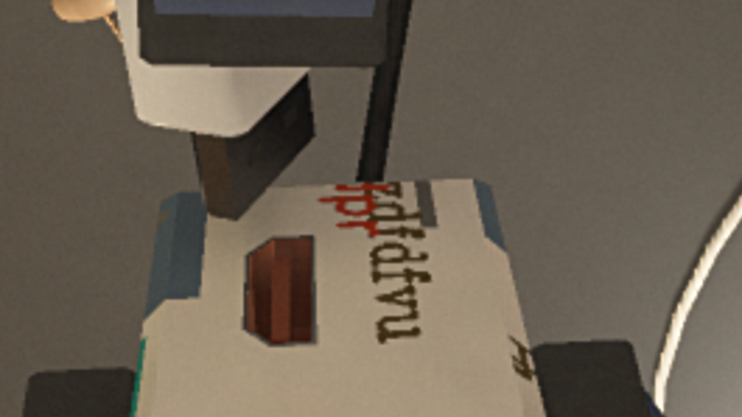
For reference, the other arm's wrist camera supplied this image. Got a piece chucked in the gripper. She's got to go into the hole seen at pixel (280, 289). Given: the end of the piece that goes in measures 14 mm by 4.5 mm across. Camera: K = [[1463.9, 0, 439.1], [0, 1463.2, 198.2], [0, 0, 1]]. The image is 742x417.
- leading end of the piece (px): (255, 174)
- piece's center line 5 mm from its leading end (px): (247, 123)
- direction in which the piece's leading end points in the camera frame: [0.06, 0.84, 0.54]
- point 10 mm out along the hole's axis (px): (272, 178)
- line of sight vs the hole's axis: 56°
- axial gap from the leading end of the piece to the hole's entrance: 3.0 mm
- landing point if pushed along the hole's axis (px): (257, 205)
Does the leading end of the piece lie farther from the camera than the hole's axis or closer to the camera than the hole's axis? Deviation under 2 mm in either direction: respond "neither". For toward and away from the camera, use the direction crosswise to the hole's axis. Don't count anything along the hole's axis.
farther
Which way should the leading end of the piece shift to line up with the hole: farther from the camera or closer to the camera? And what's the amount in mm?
closer, 12.9 mm
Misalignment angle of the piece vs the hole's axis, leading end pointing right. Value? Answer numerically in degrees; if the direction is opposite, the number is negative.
3
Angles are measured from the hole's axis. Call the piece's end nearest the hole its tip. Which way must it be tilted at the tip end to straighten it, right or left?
left
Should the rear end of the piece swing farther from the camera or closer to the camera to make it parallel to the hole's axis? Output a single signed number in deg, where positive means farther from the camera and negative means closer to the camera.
1
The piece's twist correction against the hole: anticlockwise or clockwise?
The twist correction is anticlockwise.
